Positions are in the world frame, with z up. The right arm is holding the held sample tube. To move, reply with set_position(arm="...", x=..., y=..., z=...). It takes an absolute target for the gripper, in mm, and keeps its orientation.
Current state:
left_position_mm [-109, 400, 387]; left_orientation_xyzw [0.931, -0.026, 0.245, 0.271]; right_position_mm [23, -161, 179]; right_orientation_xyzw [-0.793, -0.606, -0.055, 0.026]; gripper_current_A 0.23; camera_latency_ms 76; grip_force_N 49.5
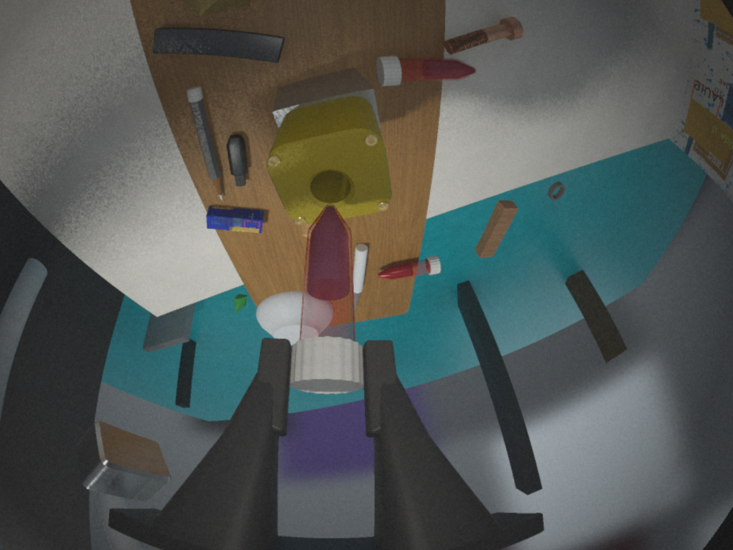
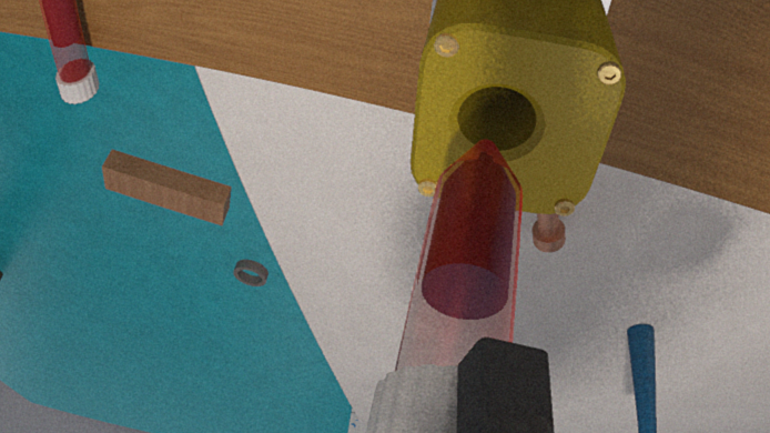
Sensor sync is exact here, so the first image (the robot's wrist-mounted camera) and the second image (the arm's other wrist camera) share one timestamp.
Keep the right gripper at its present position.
set_position(arm="right", x=23, y=-161, z=179)

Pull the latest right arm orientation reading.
[-0.793, -0.606, -0.055, 0.026]
